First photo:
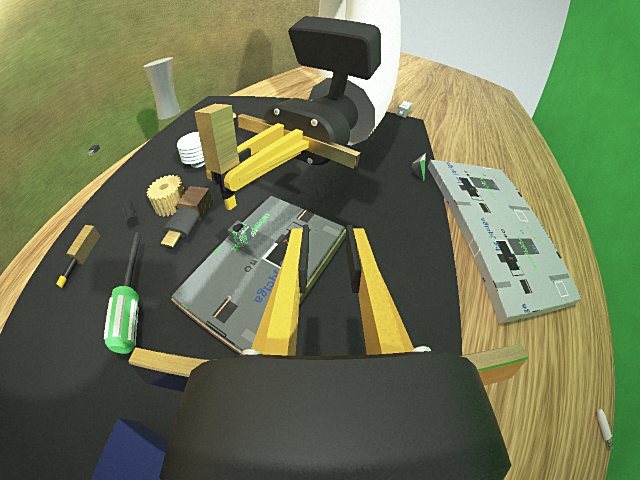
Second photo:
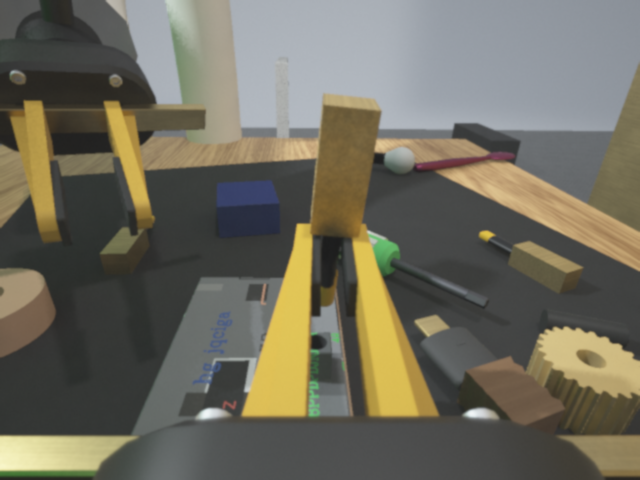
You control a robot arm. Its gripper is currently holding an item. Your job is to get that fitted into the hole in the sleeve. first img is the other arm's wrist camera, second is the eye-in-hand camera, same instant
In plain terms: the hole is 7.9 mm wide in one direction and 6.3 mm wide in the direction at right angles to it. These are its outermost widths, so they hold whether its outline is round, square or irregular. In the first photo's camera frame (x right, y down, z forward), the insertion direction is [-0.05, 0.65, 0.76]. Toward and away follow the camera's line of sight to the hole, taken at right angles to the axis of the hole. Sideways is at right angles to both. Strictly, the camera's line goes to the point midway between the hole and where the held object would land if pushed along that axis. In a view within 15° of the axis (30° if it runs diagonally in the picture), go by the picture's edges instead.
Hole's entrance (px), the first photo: (238, 227)
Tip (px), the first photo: (231, 206)
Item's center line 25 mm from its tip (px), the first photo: (224, 173)
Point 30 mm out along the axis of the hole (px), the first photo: (230, 194)
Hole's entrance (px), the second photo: (316, 341)
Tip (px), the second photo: (323, 300)
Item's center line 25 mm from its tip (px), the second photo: (331, 237)
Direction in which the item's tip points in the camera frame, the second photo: [-0.10, 0.85, 0.51]
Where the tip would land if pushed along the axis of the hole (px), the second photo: (321, 341)
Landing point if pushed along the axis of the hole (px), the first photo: (236, 226)
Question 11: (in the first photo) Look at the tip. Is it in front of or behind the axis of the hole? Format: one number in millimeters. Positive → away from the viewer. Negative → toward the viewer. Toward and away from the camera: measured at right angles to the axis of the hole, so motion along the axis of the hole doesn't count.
+2
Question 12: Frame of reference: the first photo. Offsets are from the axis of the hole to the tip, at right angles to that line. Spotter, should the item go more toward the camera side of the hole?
Yes
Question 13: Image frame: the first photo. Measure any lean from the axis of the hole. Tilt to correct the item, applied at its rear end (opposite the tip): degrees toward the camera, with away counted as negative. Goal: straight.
6.0°
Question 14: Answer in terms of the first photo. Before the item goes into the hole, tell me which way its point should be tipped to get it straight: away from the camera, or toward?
Away
